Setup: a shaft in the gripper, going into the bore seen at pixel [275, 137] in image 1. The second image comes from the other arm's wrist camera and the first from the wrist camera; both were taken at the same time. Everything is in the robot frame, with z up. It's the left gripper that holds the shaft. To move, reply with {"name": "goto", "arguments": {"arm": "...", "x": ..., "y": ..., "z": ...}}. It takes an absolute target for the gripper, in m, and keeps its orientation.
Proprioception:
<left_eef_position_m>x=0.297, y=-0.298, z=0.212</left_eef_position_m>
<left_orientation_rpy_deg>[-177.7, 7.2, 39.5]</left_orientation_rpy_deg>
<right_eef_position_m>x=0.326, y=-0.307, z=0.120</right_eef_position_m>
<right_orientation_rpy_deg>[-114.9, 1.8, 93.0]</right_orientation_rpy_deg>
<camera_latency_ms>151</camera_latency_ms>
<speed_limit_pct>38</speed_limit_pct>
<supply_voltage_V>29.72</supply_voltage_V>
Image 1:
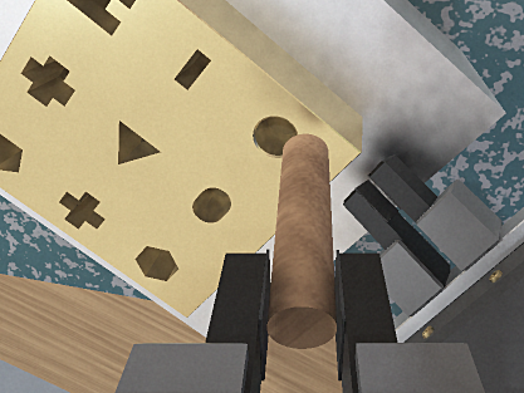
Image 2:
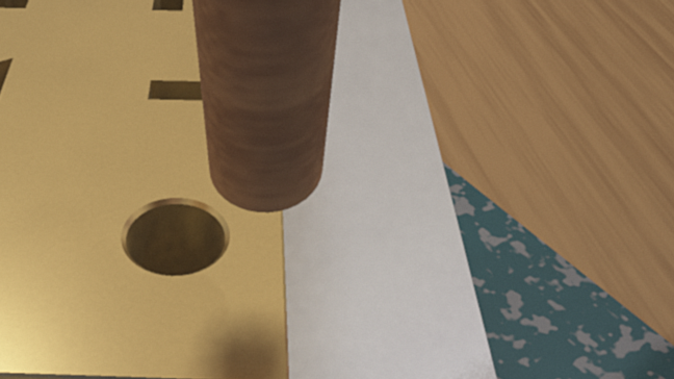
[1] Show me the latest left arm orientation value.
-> [-177.7, 7.2, 39.5]
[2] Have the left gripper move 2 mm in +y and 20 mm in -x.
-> {"name": "goto", "arguments": {"arm": "left", "x": 0.277, "y": -0.296, "z": 0.212}}
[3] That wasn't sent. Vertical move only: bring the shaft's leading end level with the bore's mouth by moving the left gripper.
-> {"name": "goto", "arguments": {"arm": "left", "x": 0.297, "y": -0.298, "z": 0.191}}
